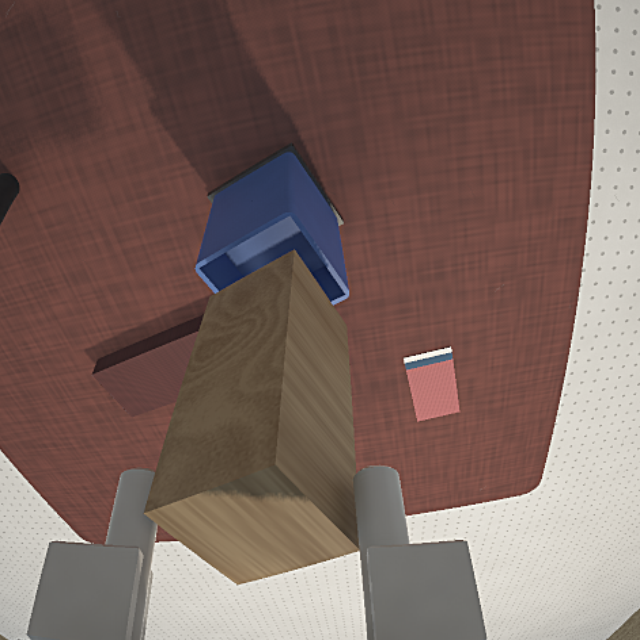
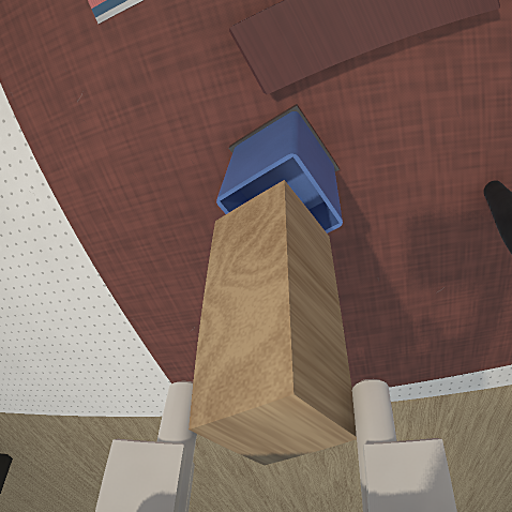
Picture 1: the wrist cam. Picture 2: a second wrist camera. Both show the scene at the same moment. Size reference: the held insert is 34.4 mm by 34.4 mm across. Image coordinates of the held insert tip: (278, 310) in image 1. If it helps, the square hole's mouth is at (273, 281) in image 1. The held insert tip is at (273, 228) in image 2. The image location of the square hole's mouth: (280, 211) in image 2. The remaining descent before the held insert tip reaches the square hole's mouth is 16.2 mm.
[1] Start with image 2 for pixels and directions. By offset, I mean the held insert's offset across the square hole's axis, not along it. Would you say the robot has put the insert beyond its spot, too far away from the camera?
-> No

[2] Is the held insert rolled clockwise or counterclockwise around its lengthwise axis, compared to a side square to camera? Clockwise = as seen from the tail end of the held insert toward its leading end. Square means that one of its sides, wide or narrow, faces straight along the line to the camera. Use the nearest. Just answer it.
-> counterclockwise

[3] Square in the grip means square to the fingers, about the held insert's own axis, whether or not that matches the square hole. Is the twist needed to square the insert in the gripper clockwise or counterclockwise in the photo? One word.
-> clockwise

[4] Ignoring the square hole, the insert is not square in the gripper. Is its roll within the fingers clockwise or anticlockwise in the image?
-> Anticlockwise

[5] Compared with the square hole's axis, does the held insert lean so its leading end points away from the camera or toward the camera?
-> toward

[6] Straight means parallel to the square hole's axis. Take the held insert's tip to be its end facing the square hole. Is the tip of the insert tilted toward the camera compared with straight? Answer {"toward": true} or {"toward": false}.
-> {"toward": true}

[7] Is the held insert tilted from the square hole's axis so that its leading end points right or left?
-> left

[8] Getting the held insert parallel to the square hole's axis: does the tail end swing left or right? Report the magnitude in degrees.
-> left, 3.4°

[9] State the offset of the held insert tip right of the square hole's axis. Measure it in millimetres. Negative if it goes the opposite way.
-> -2
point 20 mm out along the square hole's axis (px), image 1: (272, 313)
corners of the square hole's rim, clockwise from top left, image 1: (198, 268), (289, 215), (345, 294), (259, 337)
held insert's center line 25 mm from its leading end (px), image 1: (273, 353)
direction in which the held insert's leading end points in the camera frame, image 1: [0.03, -0.59, 0.81]
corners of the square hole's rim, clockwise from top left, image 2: (219, 201), (293, 156), (339, 223), (269, 259)
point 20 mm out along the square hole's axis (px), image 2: (278, 236)
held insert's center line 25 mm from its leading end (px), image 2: (273, 269)
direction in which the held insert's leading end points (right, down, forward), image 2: [-0.06, -0.72, 0.69]
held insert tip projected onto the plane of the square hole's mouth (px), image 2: (275, 208)
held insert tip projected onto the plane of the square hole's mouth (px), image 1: (279, 284)

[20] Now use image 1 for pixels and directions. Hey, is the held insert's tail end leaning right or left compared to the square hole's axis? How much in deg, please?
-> left, 3.1°

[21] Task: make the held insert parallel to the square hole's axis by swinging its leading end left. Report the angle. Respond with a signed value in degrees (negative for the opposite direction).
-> 3.1
